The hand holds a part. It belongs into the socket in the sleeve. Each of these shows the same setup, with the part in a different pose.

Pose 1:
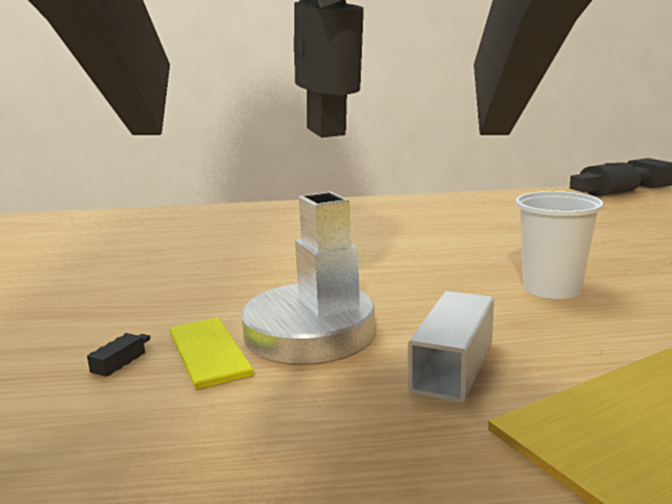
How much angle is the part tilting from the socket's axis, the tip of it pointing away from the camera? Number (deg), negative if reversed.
+8
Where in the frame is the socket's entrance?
(323, 197)

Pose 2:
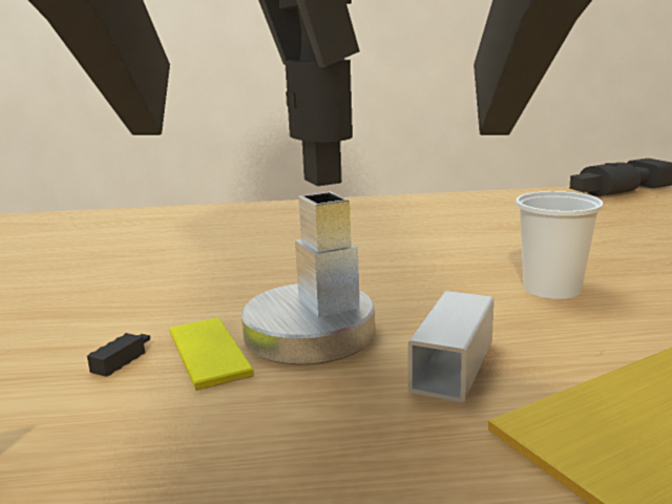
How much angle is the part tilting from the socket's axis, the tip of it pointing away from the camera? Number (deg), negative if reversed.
0
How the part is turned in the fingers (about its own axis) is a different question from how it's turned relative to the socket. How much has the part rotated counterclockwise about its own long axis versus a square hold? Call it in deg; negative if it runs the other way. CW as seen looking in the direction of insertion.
0
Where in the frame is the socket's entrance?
(323, 197)
